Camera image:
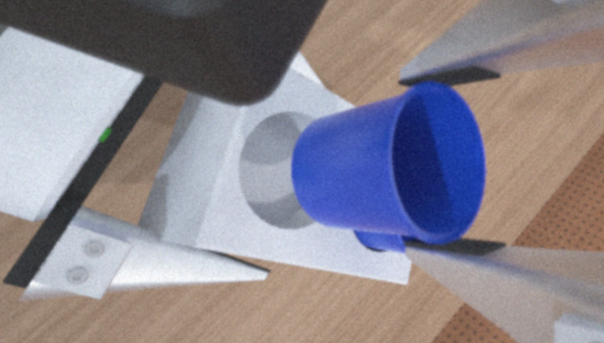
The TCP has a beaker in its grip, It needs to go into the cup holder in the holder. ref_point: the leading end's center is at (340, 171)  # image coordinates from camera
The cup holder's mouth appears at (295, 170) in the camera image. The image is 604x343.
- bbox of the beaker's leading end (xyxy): [291, 115, 380, 228]
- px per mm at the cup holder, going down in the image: 2.7
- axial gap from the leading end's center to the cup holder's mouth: 22 mm
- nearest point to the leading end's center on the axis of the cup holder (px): (334, 169)
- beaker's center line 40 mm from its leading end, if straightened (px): (433, 169)
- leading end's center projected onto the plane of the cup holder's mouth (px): (301, 171)

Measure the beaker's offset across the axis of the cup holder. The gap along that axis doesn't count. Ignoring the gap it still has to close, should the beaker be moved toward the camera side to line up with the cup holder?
Yes
